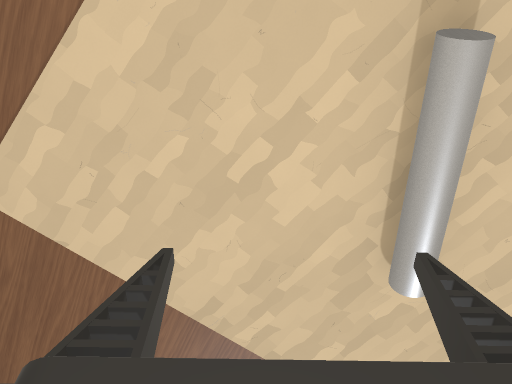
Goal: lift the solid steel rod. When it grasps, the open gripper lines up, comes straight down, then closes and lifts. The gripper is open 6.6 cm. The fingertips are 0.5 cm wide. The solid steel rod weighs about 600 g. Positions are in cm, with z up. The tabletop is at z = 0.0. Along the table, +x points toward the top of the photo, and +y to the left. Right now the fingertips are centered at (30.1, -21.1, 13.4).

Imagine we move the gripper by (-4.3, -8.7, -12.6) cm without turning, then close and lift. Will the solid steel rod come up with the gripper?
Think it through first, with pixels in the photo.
Open fingertips: (373, 175) and (492, 177)
Their height above the table: 0.8 cm
Way in: clear.
The fingers overlap it by 1.8 cm from their tips.
Width at the pads: 2.5 cm
Once gripped, the pads press on it head-on.
Weight: about 600 g
Center of mass: (433, 177), 0.2 cm horizontally from the middle of where it's gripped
The pads can hold that.
Answer: Yes
